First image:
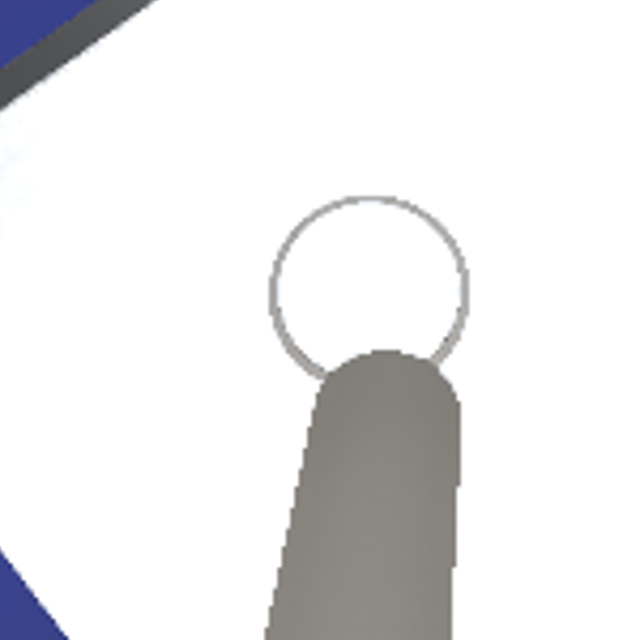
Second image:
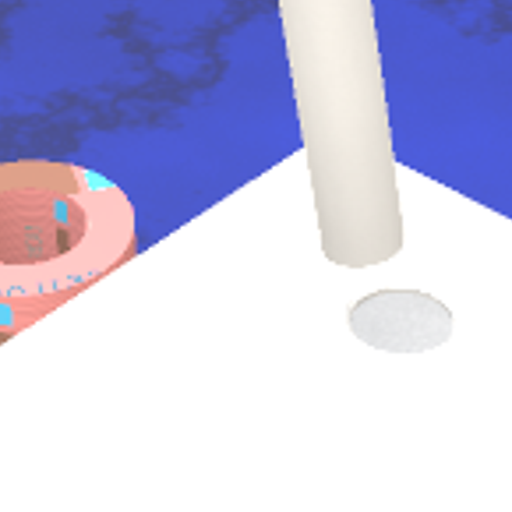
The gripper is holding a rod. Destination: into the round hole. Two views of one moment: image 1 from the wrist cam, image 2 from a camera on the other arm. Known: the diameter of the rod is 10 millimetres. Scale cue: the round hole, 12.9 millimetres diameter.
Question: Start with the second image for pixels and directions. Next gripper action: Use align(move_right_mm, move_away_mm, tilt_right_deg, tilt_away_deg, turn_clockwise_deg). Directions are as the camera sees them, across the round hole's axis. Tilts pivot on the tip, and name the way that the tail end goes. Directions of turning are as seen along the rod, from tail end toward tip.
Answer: align(5.2, 2.6, 9, -2, 0)
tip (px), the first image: (387, 420)
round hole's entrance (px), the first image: (369, 295)
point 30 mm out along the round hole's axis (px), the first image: (382, 396)
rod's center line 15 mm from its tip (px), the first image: (374, 517)
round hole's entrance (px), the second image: (402, 315)
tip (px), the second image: (363, 242)
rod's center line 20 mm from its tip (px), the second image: (340, 101)
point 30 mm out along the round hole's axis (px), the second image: (414, 116)
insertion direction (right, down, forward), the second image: [0.02, 0.79, 0.61]
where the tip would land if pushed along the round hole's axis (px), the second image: (359, 327)
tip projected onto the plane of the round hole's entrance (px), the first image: (381, 374)

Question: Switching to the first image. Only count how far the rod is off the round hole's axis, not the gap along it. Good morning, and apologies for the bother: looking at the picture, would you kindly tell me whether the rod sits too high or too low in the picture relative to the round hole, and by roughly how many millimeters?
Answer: Too low, by 5.7 mm

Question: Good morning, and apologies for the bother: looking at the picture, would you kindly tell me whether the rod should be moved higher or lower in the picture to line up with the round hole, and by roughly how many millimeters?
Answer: Higher, by 5.7 mm
